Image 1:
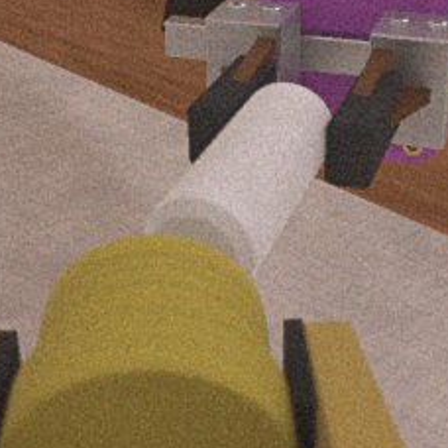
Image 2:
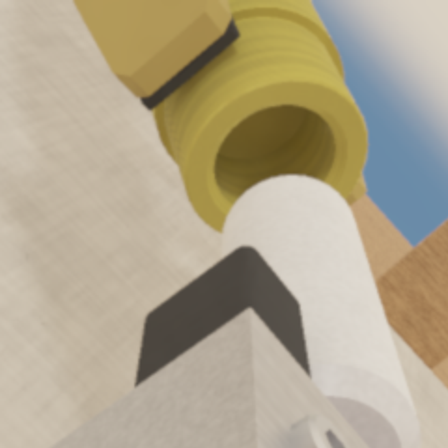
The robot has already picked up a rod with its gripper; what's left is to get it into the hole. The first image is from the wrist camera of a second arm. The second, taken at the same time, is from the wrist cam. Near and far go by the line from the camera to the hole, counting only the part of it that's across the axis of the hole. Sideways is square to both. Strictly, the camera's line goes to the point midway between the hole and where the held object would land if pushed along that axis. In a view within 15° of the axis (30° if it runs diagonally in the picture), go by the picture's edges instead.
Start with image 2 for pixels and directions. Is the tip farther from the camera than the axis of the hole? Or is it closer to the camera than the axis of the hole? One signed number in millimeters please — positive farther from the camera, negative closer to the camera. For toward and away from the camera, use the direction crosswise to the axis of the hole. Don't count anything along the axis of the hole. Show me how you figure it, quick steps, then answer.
Image 2: tip at (288, 236), hole at (277, 167)
Image 1: tip at (193, 258), hole at (155, 329)
Let g be the gap along the axis, d the offset away from image 2's camera, and s the offset to the right in image 2
s ≈ -2.4 mm
In image 2 it looks 8.9 mm out along the axis: 0.63 g + 0.78 d + 0.01 s = 8.9
In image 1 it looks 10.8 mm out along the axis: 0.57 g - 0.28 d + 0.77 s = 10.8
Solving: g = 19.9 mm, d = -4.6 mm
Answer: -4.6

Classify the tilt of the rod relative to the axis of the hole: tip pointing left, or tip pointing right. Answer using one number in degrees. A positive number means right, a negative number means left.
5

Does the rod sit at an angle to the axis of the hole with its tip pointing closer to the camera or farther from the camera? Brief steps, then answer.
Tip at (288, 236)
10 mm back along its center line: (292, 266)
If it were straight, that would be at (308, 285)
The difference has a component of 19.6 px closer to the camera
At about 5.42 px/mm, that's 19.6 / 5.42 = 3.6 mm
Its rear end leans asin(3.6 / 10) = 21° that way, so its tip points farther from the camera
Answer: farther
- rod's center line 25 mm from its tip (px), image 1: (246, 185)
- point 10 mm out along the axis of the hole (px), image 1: (157, 288)
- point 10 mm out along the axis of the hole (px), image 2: (294, 208)
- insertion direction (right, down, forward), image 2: [-0.22, -0.78, 0.58]
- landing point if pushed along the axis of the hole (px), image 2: (253, 151)
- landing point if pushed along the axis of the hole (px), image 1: (194, 334)
